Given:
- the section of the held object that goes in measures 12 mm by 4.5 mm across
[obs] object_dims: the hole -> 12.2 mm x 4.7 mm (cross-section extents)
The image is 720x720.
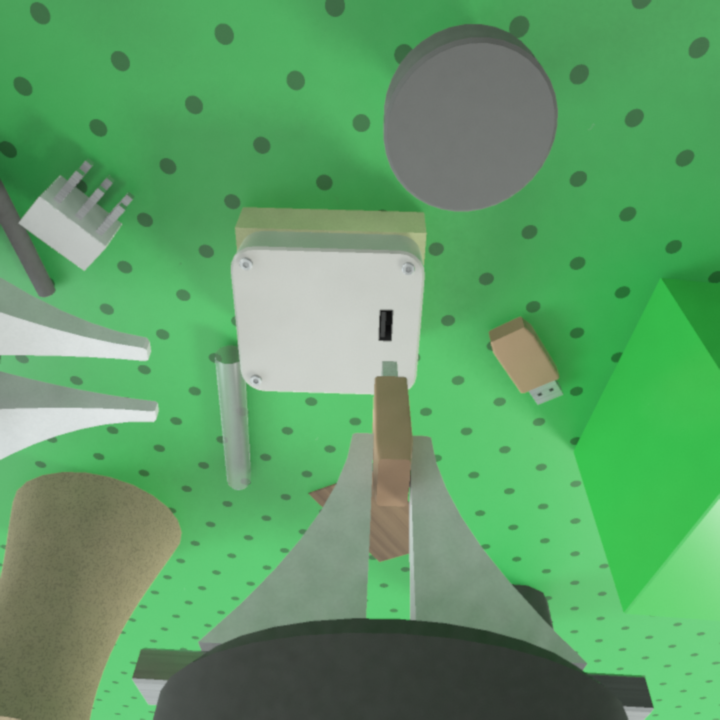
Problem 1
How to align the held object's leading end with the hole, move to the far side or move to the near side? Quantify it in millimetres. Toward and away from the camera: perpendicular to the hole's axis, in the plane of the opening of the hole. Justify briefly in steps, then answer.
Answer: Leading end at (388, 377), hole at (385, 325)
Gap along the axis ≈ 31.0 mm
Pushed straight in, it lands at (387, 328)
Its miss has a component of 2.6 px to the far side
Scale that way ≈ 2.6 px/mm
Offset = 2.6 / 2.6 = 1.0 mm
Final answer: 1.0 mm to the near side
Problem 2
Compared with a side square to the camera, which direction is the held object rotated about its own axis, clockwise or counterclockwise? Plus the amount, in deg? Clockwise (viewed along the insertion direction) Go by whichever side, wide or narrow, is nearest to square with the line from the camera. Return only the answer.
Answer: 5° clockwise
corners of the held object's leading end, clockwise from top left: (381, 360), (397, 360), (395, 394), (380, 394)
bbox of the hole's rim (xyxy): [378, 309, 393, 341]
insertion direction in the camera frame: [0.03, -0.52, 0.85]
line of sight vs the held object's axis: 33°
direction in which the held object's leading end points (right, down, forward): [0.02, -0.52, 0.85]
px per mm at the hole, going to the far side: 2.6
